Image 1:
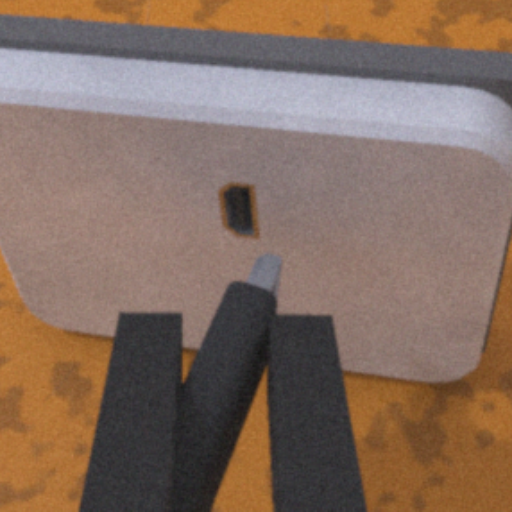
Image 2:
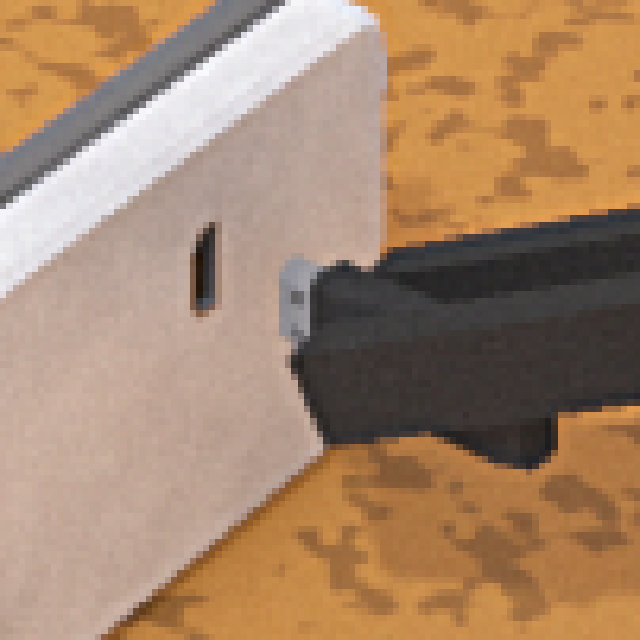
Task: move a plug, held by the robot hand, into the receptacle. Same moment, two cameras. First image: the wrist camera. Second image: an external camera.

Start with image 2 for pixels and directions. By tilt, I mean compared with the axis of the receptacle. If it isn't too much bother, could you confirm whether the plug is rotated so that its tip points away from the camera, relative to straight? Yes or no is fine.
Yes
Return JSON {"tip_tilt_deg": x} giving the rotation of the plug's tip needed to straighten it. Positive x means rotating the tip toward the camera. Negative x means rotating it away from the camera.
{"tip_tilt_deg": 11}
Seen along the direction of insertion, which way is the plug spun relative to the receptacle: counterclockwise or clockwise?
It's spun clockwise.
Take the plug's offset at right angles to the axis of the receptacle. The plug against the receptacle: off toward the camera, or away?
away
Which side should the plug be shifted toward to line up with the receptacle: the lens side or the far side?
the lens side
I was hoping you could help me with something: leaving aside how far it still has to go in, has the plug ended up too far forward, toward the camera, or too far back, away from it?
back
